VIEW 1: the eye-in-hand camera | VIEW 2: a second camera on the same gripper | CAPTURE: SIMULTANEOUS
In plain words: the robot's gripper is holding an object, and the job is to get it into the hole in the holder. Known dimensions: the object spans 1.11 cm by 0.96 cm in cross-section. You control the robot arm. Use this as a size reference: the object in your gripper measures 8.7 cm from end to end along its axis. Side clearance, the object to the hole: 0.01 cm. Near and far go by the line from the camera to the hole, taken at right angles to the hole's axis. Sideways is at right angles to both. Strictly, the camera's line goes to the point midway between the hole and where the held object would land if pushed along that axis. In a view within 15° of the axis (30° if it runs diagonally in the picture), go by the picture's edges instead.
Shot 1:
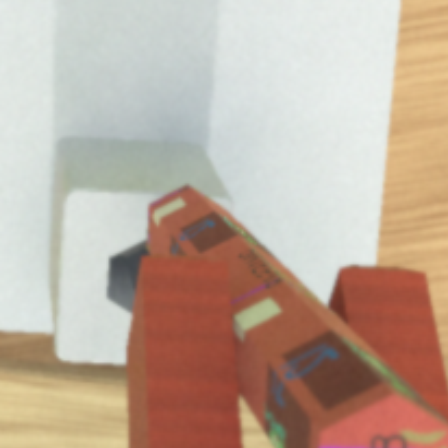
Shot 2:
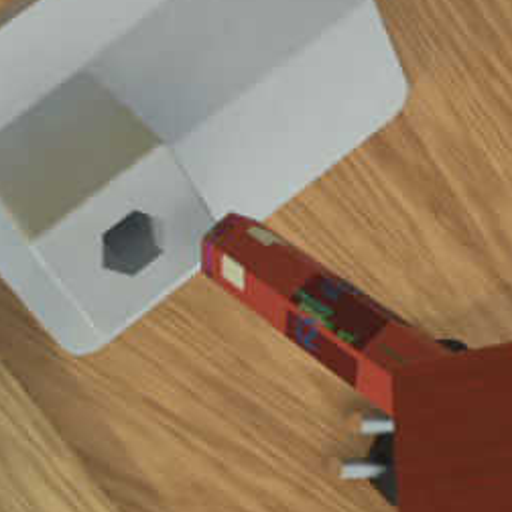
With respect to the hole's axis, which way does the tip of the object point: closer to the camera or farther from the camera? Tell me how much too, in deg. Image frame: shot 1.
Farther, 6 degrees
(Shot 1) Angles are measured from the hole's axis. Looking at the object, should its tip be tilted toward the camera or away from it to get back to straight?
toward
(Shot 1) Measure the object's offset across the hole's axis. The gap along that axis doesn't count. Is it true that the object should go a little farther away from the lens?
Yes
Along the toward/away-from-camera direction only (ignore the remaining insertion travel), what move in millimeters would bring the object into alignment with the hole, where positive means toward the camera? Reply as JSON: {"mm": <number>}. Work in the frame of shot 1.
{"mm": -8.2}
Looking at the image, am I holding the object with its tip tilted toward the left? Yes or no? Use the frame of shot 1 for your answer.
Yes
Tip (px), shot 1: x=185, y=227
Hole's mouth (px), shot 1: x=144, y=279
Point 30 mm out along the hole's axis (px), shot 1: x=170, y=369
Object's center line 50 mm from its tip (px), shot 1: x=270, y=330
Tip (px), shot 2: x=228, y=245
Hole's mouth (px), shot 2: x=133, y=243
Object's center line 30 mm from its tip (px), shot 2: x=369, y=346
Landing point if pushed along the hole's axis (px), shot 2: x=199, y=216
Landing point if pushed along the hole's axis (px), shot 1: x=176, y=206
